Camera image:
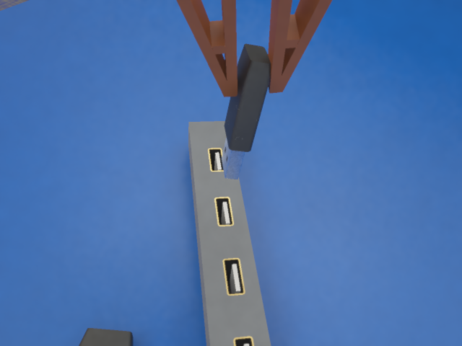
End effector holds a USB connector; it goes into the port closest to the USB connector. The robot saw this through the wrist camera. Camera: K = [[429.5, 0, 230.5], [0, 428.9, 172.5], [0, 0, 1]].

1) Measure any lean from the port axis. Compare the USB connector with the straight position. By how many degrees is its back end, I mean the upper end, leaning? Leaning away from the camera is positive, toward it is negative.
+13°
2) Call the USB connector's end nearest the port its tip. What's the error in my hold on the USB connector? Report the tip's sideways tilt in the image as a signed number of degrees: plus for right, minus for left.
-6°
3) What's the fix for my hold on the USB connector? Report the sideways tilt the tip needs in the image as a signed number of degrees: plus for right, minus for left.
6°
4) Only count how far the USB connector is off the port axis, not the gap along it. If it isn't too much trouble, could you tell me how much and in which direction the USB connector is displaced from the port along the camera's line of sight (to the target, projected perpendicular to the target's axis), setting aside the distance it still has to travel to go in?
5 mm away from the camera
